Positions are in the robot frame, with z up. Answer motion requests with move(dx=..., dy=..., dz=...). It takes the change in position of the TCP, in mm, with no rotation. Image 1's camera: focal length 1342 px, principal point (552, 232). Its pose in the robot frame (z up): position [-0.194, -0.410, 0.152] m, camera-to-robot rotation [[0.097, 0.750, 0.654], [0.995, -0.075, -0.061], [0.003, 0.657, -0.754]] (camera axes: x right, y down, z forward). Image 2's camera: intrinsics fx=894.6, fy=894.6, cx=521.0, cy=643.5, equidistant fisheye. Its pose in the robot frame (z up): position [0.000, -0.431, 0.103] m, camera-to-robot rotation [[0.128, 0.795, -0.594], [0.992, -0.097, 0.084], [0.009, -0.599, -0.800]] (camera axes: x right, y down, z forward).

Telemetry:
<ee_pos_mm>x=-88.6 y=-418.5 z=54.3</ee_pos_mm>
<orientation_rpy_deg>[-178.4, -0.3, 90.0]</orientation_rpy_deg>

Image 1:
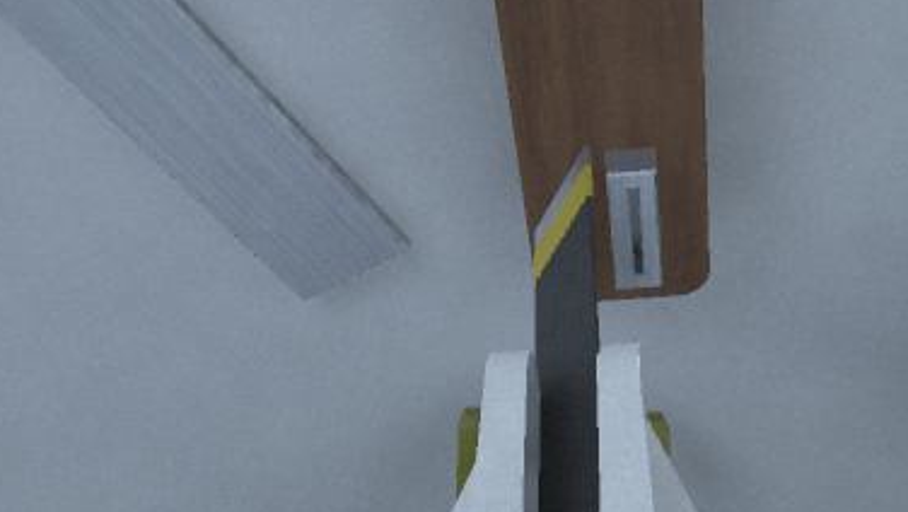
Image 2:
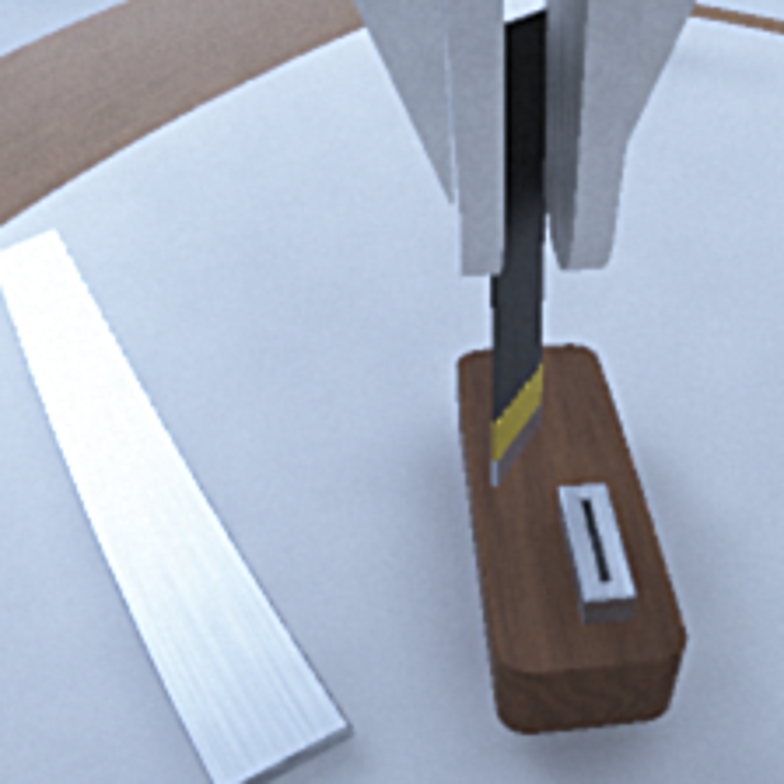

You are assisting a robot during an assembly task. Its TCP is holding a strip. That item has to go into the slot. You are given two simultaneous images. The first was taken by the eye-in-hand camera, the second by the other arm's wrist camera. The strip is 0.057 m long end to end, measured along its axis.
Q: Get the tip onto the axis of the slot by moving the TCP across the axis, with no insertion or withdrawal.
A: move(dx=12.0, dy=8.7, dz=0.0)
